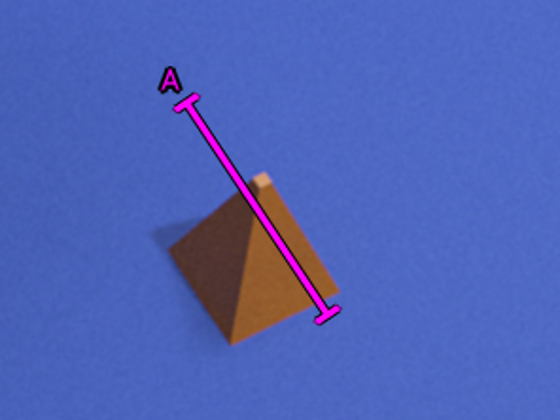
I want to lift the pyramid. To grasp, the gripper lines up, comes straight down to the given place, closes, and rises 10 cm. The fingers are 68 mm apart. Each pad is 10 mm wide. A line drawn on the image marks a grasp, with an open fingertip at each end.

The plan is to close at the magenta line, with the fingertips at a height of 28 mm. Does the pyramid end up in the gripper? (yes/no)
yes
